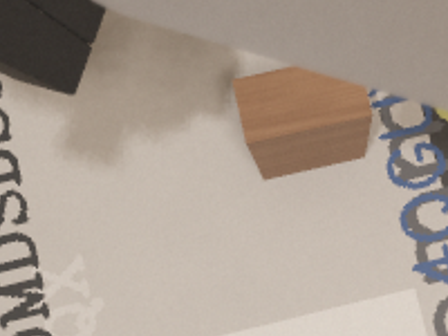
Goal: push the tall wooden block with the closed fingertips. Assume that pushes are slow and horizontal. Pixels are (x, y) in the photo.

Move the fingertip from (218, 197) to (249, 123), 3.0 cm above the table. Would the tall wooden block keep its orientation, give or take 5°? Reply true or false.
false
